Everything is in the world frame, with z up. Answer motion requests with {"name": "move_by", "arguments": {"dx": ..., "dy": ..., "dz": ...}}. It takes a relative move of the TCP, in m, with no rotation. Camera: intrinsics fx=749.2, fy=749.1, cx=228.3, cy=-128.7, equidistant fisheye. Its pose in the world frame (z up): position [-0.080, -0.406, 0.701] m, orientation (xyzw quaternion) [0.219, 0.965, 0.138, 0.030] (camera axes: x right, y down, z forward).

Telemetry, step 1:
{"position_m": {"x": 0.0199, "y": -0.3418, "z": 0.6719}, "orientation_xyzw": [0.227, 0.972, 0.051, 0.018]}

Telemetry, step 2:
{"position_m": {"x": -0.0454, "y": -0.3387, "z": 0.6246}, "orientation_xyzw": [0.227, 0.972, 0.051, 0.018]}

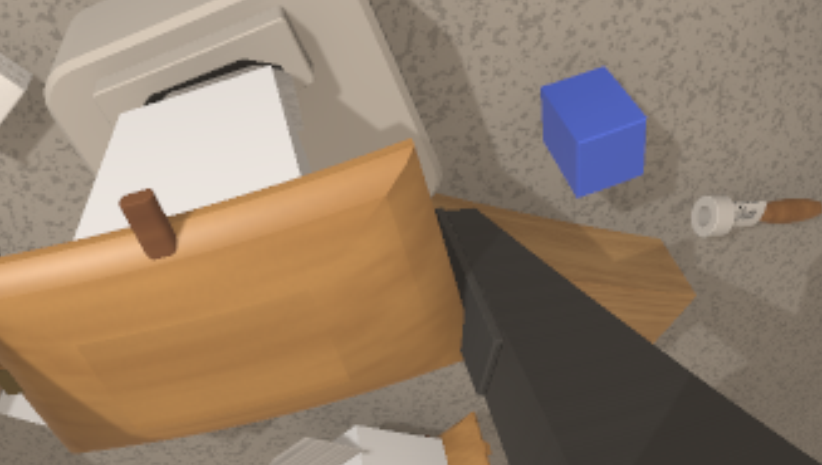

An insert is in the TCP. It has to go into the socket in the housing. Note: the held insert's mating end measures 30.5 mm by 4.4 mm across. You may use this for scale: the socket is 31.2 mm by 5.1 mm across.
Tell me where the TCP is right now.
{"x": -0.0454, "y": -0.3387, "z": 0.6246}

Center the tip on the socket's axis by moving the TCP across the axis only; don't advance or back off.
{"name": "move_by", "arguments": {"dx": 0.0029, "dy": 0.0001, "dz": 0.0000}}
